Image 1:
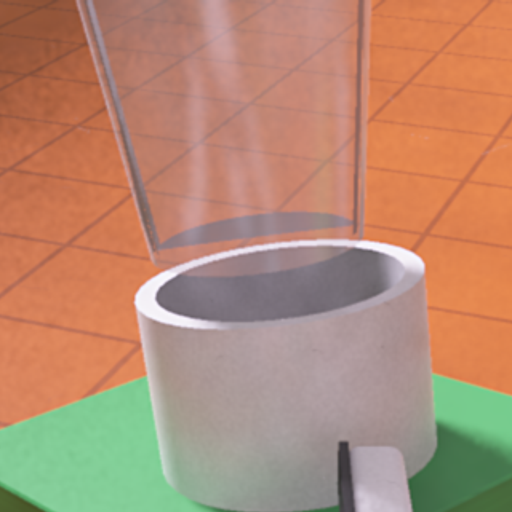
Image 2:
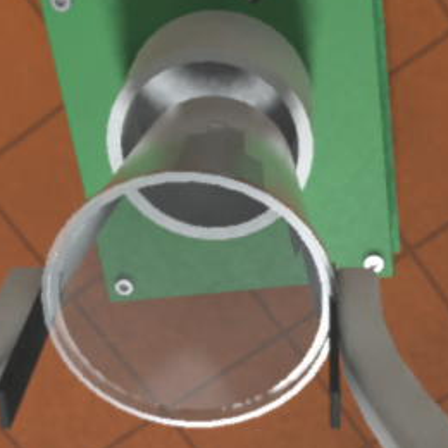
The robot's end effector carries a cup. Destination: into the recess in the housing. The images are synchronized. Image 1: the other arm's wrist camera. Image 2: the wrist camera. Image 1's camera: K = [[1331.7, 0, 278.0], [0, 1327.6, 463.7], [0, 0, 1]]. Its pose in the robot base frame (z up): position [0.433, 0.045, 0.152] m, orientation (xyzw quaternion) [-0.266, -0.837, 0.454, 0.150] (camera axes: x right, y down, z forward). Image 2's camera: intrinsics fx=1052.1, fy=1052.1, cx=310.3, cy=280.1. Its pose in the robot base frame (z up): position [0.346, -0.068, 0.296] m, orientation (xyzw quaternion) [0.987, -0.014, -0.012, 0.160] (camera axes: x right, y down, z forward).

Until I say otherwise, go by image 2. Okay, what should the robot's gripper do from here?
Shift the cup 2 mm to the left. Then slide it straight in.
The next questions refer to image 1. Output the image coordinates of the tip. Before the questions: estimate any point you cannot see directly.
[257, 244]
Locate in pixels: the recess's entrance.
[279, 280]
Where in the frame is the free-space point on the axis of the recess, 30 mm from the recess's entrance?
[257, 91]
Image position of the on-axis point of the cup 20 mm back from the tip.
[241, 118]
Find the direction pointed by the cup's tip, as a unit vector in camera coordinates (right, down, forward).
[0.12, 0.90, 0.41]
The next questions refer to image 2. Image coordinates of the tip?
[216, 168]
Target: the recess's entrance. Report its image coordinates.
[210, 148]
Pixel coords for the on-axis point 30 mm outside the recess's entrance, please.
[197, 204]
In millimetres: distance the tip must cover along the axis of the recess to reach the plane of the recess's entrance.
6 mm
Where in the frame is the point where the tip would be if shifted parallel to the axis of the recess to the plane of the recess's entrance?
[218, 158]
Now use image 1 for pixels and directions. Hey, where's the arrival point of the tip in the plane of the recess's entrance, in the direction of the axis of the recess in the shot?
[262, 280]
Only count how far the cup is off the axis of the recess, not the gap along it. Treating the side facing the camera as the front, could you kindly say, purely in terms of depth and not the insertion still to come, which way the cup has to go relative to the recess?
Toward the front
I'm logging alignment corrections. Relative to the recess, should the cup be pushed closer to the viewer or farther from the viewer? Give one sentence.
It should be pushed closer to the viewer.
